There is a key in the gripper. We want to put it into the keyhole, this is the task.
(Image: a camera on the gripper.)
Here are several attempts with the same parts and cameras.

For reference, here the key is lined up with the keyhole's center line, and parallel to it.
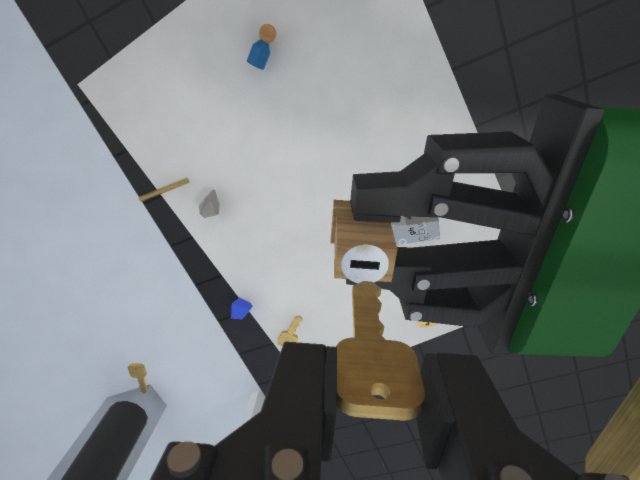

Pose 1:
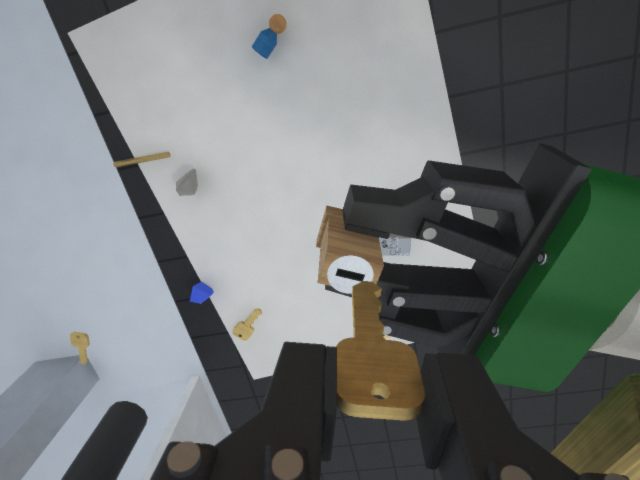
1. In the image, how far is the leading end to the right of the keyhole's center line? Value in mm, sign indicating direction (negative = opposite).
4.9

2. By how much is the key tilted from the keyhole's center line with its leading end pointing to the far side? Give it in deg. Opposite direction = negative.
0

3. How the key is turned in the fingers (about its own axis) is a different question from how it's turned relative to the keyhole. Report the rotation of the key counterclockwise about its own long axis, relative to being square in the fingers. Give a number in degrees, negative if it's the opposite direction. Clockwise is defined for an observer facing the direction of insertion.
0

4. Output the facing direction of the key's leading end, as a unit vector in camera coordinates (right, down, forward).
[0.04, -0.50, 0.87]

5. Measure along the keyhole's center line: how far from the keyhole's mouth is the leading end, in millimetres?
11.2 mm

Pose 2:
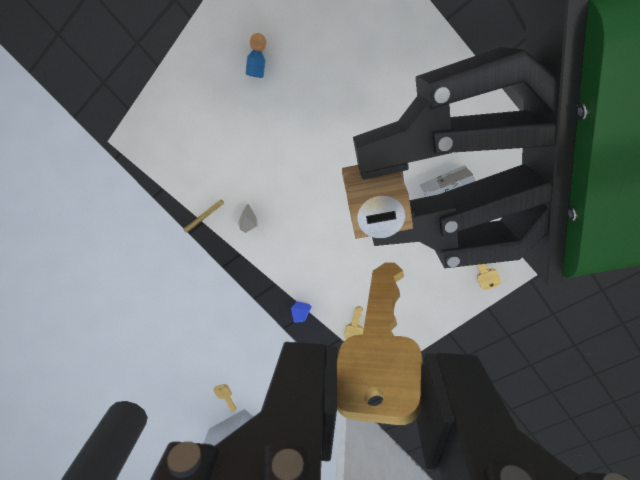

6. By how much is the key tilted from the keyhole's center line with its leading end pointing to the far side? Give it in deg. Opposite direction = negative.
-11

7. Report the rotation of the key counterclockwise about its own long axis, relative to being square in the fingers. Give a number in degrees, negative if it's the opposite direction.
17

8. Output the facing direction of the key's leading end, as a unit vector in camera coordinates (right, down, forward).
[0.21, -0.68, 0.70]

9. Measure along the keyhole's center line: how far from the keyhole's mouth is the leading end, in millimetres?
19.5 mm

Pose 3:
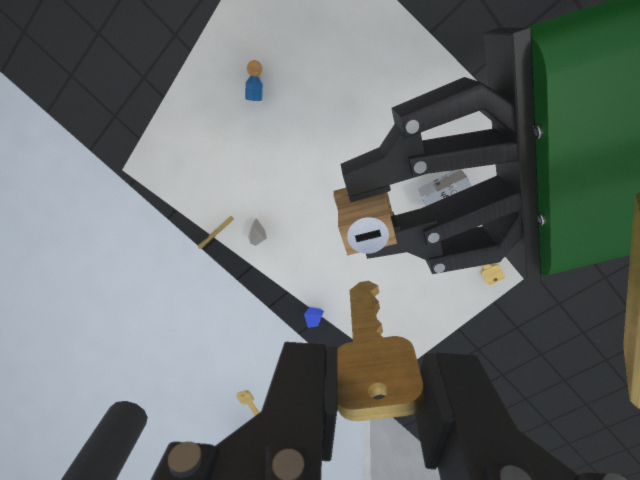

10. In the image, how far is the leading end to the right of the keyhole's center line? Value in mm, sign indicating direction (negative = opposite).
-3.0

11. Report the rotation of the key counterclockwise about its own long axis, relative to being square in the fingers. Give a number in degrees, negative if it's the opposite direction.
16

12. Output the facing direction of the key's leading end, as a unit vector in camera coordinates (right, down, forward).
[0.03, -0.49, 0.87]

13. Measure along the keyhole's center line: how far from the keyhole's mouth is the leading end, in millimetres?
30.0 mm

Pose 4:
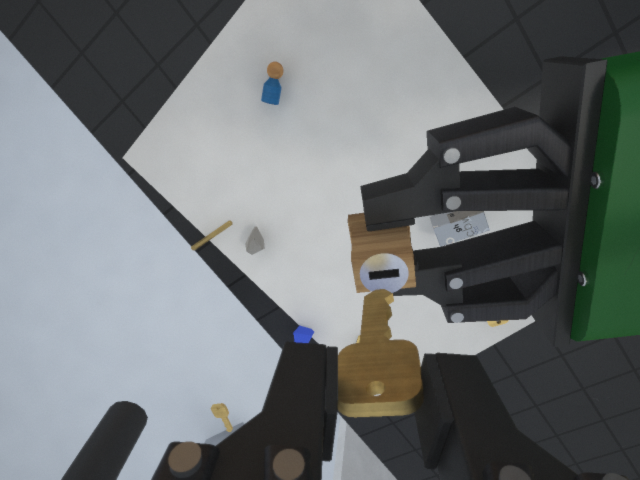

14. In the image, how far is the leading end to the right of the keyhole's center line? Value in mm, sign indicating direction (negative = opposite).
-1.6

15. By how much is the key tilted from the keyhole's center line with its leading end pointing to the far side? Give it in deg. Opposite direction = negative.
3

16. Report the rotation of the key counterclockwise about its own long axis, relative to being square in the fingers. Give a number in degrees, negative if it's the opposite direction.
17

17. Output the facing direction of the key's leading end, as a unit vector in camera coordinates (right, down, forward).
[0.16, -0.42, 0.89]

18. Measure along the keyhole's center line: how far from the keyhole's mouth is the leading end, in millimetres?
7.5 mm

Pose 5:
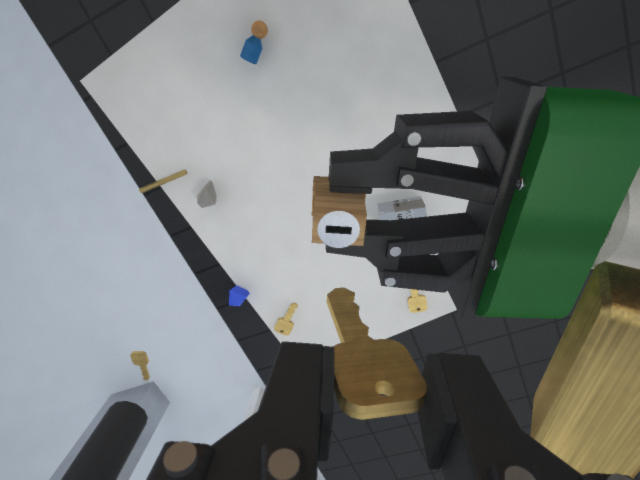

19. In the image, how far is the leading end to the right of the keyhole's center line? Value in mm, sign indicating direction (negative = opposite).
0.2

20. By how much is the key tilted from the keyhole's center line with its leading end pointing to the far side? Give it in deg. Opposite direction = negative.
3

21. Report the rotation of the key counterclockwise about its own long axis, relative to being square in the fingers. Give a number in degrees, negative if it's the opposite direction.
1

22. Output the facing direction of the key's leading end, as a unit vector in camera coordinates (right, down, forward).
[-0.19, -0.43, 0.88]

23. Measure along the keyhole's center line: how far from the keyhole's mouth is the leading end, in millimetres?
29.5 mm

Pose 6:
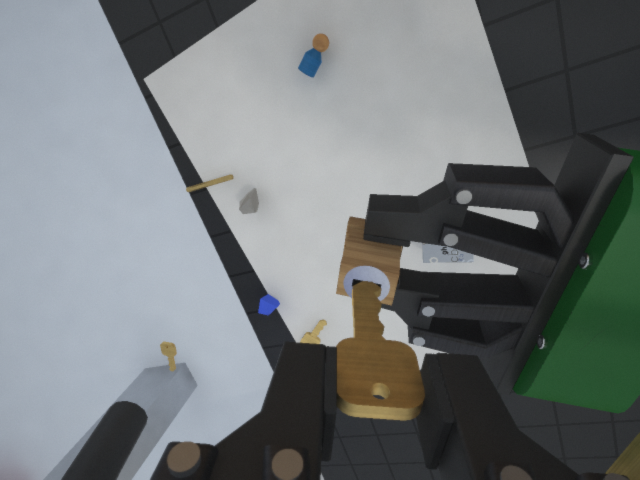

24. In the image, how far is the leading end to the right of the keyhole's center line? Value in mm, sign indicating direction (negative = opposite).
0.2

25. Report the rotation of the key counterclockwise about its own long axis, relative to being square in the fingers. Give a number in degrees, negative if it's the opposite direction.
0

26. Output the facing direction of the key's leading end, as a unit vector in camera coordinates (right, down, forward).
[0.04, -0.50, 0.87]

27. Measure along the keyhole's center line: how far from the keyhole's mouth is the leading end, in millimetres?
9.4 mm

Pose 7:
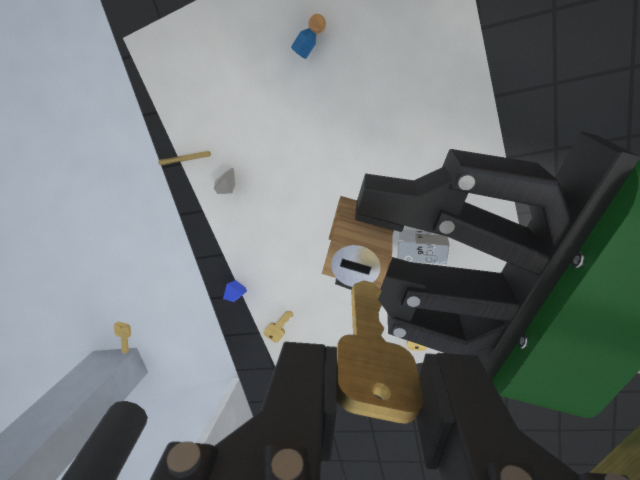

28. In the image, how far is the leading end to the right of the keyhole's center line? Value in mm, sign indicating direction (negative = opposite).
4.0

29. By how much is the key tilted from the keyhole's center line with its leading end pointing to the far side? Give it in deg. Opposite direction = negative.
-1

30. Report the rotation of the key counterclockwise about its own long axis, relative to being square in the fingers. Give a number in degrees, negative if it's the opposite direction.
-11

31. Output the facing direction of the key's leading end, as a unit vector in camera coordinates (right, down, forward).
[0.04, -0.50, 0.87]

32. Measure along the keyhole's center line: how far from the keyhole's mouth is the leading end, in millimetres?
5.3 mm
